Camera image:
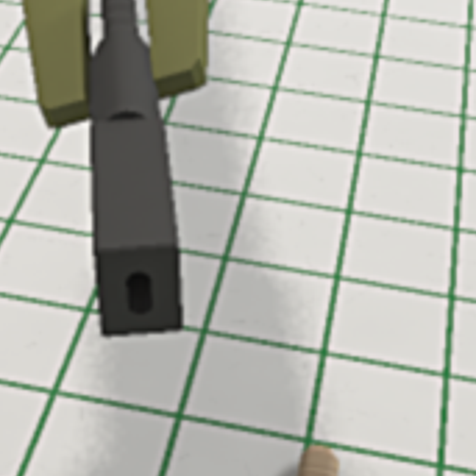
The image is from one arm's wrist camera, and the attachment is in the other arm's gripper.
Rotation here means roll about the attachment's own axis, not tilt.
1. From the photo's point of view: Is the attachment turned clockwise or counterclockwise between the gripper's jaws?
Clockwise
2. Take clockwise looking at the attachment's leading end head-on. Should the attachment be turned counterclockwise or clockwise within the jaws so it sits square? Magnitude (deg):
Counterclockwise, 14°
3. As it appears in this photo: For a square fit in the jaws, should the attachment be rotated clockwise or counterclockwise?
Counterclockwise
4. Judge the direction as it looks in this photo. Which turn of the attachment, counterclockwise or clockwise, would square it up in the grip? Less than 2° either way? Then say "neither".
Counterclockwise
